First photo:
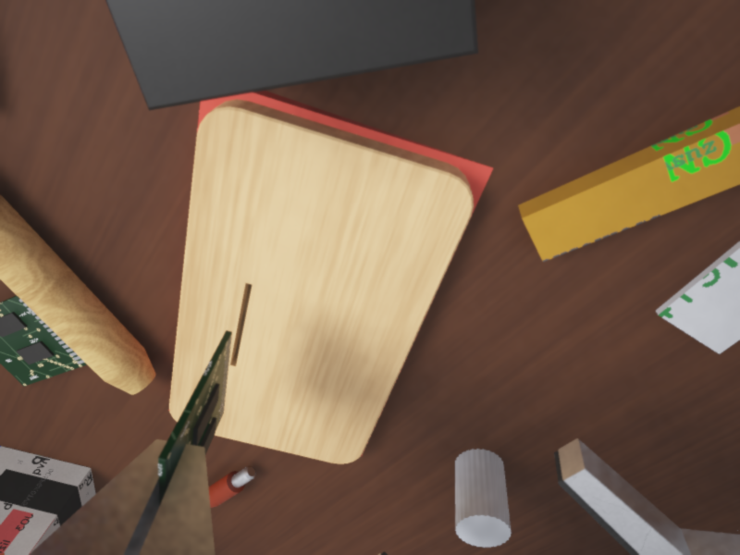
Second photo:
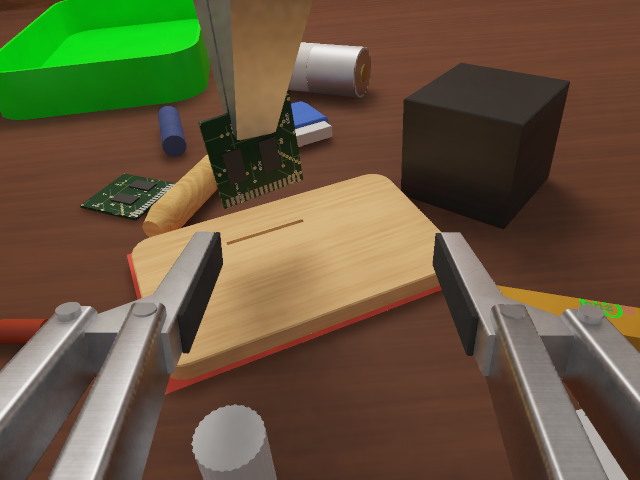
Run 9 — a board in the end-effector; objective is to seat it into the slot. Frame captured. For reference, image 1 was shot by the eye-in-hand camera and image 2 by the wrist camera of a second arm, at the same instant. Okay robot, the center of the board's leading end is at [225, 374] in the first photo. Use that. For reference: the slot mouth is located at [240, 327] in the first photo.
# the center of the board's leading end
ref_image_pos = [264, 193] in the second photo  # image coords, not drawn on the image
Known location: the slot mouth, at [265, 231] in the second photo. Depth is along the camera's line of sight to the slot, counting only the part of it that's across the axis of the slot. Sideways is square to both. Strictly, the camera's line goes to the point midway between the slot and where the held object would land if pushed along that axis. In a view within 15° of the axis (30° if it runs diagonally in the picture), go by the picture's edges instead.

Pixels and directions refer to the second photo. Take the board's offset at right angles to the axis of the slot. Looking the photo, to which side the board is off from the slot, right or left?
Right
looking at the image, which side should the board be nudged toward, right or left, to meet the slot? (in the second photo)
left
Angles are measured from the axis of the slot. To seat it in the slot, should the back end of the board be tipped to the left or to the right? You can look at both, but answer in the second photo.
right
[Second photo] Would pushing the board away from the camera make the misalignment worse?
No
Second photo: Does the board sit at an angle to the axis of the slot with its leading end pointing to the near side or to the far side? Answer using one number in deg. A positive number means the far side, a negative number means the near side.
-2
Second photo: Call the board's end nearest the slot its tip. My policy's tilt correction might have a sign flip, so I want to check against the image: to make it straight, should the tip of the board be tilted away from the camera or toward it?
The tip should be tilted away from the camera.
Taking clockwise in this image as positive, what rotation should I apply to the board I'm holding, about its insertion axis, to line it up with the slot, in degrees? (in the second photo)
+2°
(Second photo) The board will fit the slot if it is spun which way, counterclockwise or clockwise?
clockwise
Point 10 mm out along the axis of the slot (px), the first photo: [230, 348]
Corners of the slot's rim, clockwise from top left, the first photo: [245, 282], [252, 284], [235, 366], [230, 365]
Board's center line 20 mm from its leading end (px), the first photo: [195, 436]
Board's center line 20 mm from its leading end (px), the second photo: [254, 149]
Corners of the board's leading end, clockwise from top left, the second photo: [223, 207], [301, 178], [303, 180], [224, 209]
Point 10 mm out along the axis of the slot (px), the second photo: [263, 213]
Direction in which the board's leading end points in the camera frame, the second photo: [0.12, 0.76, 0.64]
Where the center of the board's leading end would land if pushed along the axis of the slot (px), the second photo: [269, 233]
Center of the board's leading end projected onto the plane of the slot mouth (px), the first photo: [245, 326]
